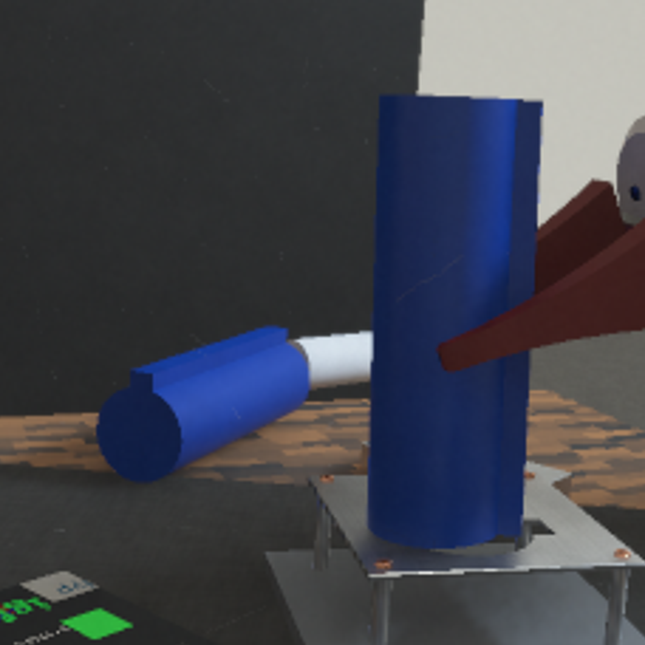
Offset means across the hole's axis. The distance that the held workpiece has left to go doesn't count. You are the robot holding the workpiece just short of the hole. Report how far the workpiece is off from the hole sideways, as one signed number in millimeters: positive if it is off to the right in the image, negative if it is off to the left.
-8.8 mm
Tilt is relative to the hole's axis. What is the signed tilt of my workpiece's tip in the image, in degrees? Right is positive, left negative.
3°
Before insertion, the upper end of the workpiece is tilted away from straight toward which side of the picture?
Left
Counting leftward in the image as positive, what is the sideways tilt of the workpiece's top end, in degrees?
3°
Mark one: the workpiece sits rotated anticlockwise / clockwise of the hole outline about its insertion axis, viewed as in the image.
clockwise
